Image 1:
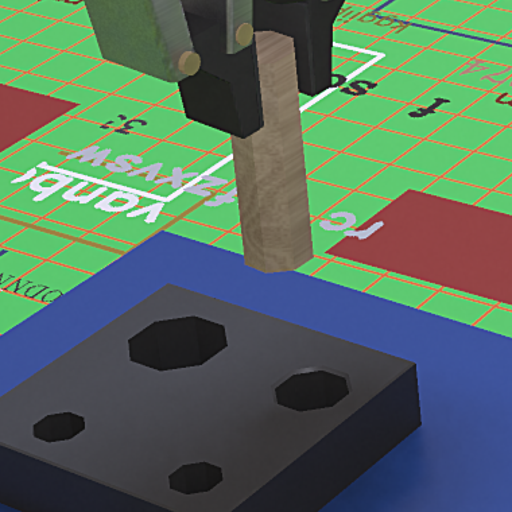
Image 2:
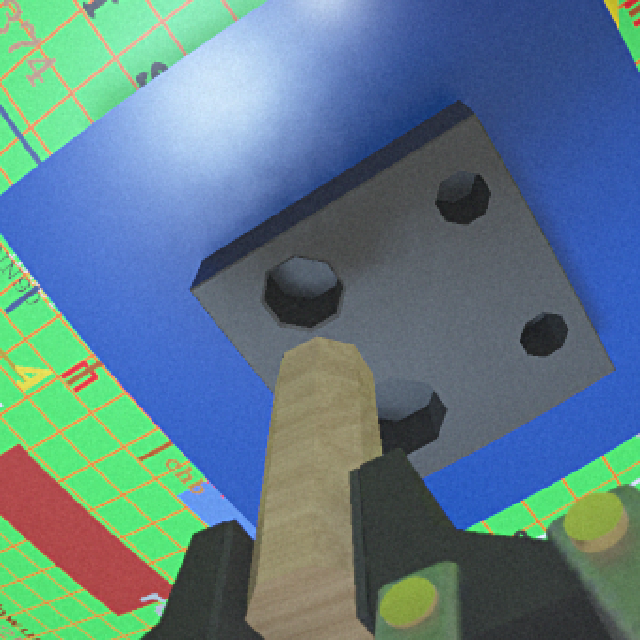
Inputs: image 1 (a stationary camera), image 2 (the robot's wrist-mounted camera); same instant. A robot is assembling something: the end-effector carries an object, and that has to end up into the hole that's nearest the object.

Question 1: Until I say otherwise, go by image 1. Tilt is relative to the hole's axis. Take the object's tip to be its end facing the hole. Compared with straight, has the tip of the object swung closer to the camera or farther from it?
farther

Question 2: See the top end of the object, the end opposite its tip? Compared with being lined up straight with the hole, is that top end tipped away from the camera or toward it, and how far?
Toward the camera, 2.4 degrees.

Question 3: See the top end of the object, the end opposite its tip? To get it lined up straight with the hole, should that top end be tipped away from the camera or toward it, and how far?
Away from the camera, 2.4 degrees.

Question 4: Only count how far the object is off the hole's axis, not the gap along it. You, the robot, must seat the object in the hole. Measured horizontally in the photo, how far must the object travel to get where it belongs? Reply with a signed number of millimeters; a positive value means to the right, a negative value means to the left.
+3.6 mm

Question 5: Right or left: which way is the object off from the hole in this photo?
It's off to the left.

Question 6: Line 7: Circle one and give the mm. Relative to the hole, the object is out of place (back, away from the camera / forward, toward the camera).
Forward, toward the camera, 3.7 mm

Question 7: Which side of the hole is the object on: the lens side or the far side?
the lens side
